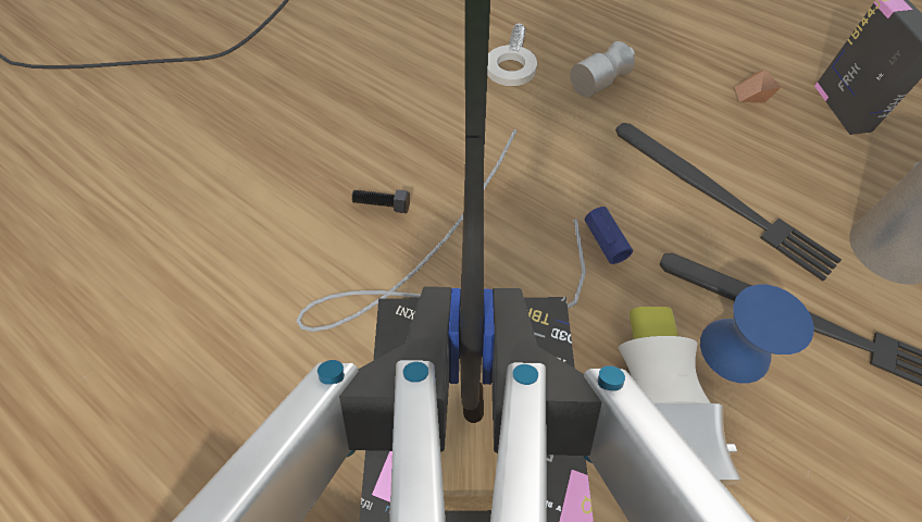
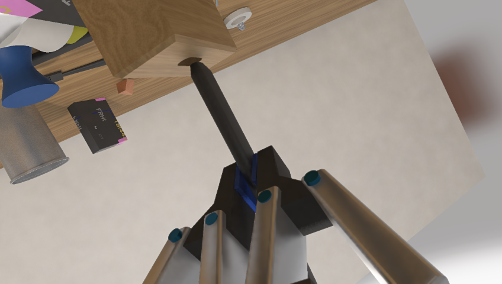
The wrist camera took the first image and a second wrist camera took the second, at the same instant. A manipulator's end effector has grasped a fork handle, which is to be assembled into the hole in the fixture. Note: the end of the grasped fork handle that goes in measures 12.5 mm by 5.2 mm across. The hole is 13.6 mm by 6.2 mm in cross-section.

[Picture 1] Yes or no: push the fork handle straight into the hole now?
No. Move the fork handle 1.0 mm to the right and 1.8 mm nearer to the camera. Then push it straight in.
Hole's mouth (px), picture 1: (473, 400)
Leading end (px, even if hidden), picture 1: (470, 393)
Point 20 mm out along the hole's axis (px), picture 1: (474, 379)
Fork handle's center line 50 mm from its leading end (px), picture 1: (471, 326)
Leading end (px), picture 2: (196, 64)
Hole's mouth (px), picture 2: (190, 61)
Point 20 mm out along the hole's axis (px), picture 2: (215, 110)
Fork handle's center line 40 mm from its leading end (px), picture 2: (245, 158)
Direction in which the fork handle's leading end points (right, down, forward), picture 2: [-0.46, -0.89, -0.07]
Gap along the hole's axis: 1.4 mm
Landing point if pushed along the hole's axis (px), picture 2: (194, 60)
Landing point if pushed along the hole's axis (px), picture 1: (470, 394)
